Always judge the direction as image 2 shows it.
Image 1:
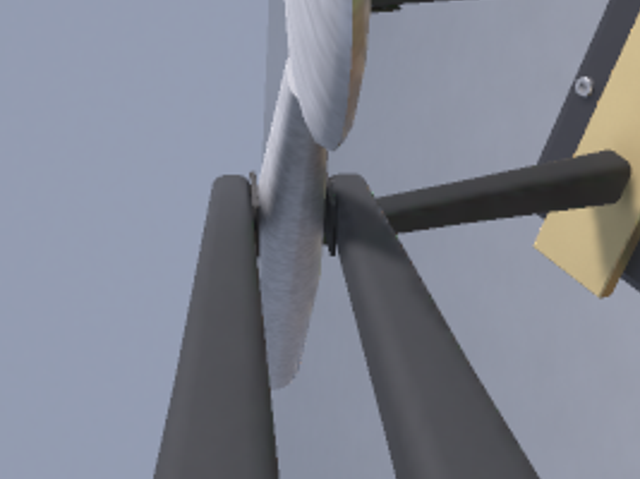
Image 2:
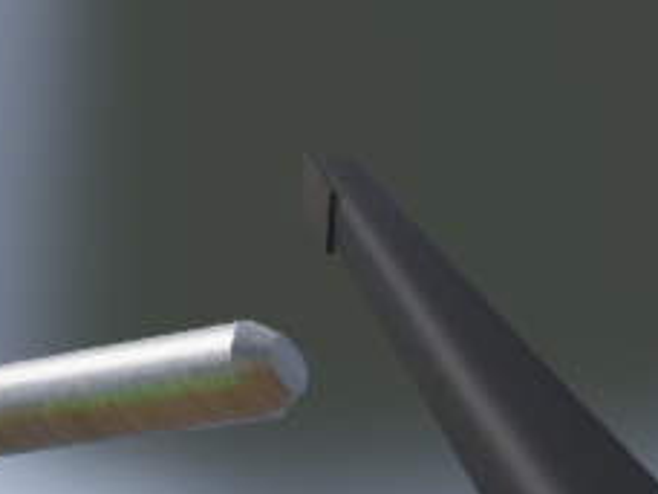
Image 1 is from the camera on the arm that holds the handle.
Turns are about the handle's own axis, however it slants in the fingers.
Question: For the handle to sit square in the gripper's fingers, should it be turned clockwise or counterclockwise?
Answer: Counterclockwise

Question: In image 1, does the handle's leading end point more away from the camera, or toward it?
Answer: Away

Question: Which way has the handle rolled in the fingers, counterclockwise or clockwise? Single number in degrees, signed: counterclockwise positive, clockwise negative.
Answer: -5
